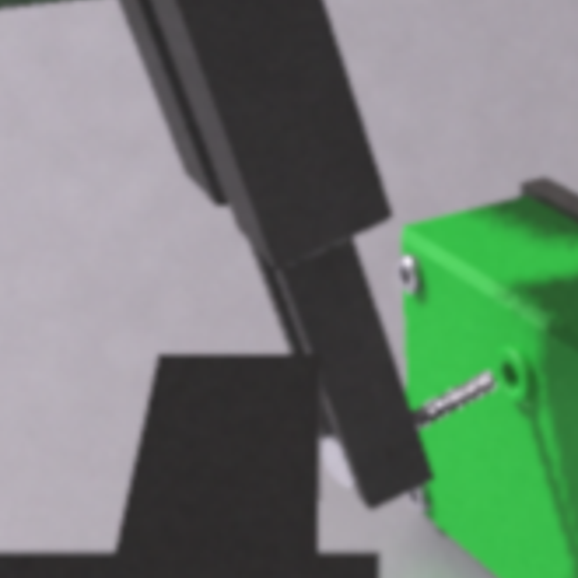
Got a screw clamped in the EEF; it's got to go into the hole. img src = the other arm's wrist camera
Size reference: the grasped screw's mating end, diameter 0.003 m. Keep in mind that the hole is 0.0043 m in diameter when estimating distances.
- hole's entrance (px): x=509, y=378
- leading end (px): x=490, y=380
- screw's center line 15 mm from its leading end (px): x=406, y=425
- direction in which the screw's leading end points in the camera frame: [0.79, -0.43, 0.44]
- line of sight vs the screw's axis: 58 degrees
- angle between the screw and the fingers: 82 degrees
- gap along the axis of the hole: 0.32 cm
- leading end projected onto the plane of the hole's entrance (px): x=509, y=374
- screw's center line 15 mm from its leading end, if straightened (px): x=396, y=408
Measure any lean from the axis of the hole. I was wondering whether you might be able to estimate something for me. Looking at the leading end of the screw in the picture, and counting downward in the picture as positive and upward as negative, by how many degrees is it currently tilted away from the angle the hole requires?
-10°
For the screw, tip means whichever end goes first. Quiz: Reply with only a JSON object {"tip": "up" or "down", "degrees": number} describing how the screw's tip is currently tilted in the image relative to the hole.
{"tip": "up", "degrees": 10}
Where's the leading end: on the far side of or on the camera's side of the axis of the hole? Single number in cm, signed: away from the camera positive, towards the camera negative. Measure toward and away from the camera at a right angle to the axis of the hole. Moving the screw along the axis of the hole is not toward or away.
-0.03
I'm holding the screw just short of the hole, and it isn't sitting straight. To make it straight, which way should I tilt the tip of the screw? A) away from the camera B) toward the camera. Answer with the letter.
B
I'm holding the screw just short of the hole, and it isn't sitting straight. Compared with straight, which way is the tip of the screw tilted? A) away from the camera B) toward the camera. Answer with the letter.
A
